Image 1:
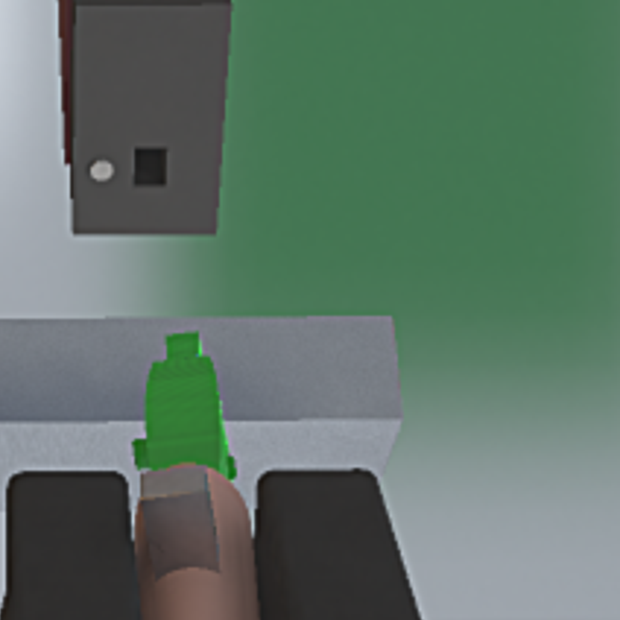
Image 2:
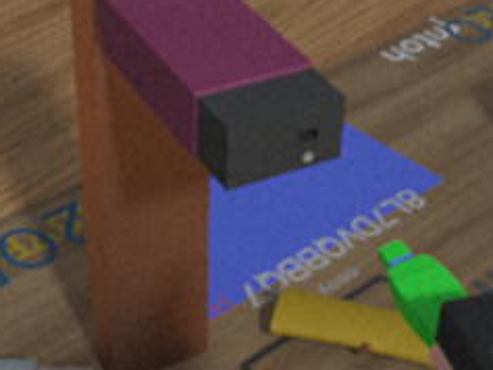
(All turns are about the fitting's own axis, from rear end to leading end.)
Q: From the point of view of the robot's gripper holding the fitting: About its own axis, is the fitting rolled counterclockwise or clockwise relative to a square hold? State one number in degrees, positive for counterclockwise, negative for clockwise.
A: 10
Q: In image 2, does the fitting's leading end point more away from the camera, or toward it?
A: Away
